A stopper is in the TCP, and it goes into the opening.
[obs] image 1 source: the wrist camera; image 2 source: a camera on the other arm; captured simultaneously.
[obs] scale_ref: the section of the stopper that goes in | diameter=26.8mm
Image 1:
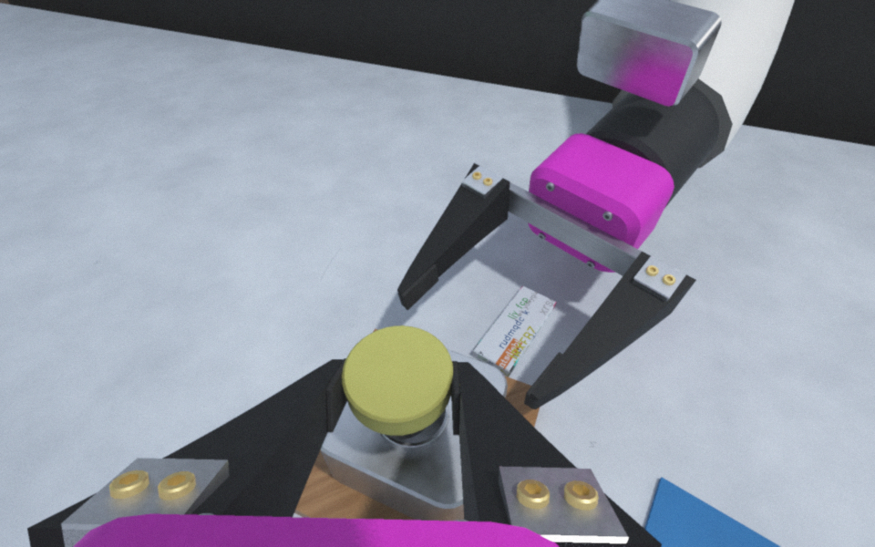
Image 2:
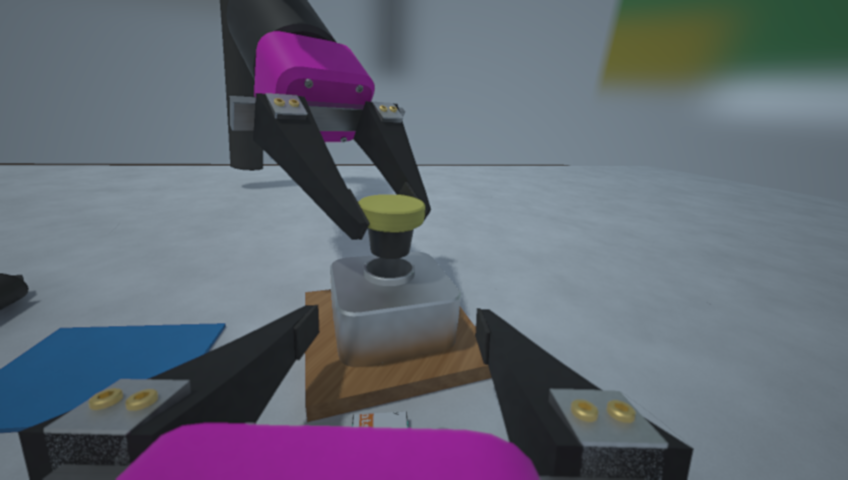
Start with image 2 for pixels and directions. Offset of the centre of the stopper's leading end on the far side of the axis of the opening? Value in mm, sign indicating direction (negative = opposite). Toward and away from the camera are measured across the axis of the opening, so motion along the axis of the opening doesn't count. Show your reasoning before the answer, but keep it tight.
Image 2: leading end at [390, 250], opening at [389, 266]
Image 1: leading end at [402, 409], opening at [412, 409]
Let g be the gap along the axis, d the offset away from image 2's camera, and s the offset to the right in image 2
s ≈ 0.3 mm
In image 2 it looks 9.6 mm out along the axis: 0.89 g + 0.46 d = 9.6
In image 1 it looks 0.5 mm out along the axis: 0.45 g - 0.66 d + 0.61 s = 0.5
Solving: g = 8.2 mm, d = 5.1 mm
=> 5.1

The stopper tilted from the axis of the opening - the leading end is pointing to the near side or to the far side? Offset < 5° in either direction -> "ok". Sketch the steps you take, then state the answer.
Leading end at [390, 250]
20 mm back along its center line: [391, 218]
If it were straight, that would be at [390, 218]
The difference has a component of 0.1 px to the far side
At about 0.56 px/mm, that's 0.1 / 0.56 = 0.2 mm
Its top leans asin(0.2 / 20) = 1° that way, so its leading end points to the near side
=> ok

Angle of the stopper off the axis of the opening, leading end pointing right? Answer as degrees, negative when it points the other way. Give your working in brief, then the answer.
Leading end at [390, 250]
20 mm back along its center line: [391, 218]
If it were straight, that would be at [390, 218]
The difference has a component of 0.3 px right
At about 1.76 px/mm, that's 0.3 / 1.76 = 0.2 mm
Its top leans asin(0.2 / 20) = 1° that way, so its leading end points left
=> -1

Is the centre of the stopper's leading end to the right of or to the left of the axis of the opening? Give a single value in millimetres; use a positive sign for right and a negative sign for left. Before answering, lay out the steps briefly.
Leading end at [390, 250], opening at [389, 266]
Gap along the axis ≈ 8.2 mm
Pushed straight in, it lands at [390, 262]
Its miss has a component of 0.4 px right
Scale that way ≈ 1.68 px/mm
Offset = 0.4 / 1.68 = 0.2 mm
=> 0.2
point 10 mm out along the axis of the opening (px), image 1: [411, 397]
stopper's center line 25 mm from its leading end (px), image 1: [398, 375]
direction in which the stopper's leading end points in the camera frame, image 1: [0.00, 0.70, 0.71]
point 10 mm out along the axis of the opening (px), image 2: [389, 251]
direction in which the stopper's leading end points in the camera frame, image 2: [-0.07, 0.93, 0.37]
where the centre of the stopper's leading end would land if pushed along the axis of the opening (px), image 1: [403, 419]

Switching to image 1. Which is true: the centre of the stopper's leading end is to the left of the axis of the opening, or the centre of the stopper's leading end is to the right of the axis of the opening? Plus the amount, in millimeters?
left, 3.7 mm

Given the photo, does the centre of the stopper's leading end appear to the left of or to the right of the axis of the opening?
left

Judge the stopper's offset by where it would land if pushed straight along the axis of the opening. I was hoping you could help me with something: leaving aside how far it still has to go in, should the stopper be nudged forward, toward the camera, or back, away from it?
back
